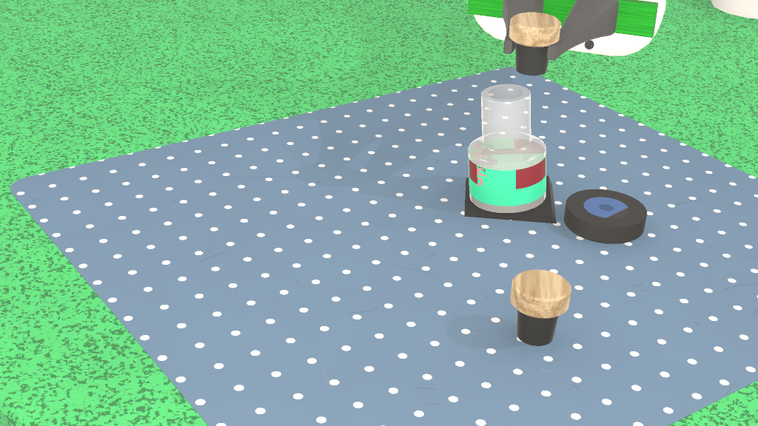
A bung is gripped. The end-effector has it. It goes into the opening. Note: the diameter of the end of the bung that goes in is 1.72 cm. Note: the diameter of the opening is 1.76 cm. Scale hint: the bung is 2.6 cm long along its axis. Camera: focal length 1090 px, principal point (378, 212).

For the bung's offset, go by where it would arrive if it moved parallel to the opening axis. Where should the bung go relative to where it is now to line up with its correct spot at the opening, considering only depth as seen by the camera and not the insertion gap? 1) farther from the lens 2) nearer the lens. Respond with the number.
2
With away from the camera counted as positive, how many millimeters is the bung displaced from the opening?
3.8 mm
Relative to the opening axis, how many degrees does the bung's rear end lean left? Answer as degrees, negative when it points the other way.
-5.1
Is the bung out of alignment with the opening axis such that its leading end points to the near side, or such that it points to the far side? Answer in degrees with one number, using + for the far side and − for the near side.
1.0
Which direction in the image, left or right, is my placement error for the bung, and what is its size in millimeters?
Right, 12.5 mm
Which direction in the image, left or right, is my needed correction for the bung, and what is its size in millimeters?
Left, 12.5 mm
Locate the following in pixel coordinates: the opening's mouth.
(505, 92)
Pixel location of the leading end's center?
(531, 69)
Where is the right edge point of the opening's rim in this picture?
(523, 92)
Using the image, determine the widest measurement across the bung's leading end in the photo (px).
31
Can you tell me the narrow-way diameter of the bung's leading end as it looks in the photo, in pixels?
11
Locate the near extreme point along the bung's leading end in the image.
(531, 75)
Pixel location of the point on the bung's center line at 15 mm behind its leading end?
(533, 40)
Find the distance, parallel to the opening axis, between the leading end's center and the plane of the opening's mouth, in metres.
0.0102 m
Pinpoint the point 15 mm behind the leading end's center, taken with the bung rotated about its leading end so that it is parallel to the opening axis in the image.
(530, 40)
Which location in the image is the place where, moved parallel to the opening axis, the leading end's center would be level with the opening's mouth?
(531, 89)
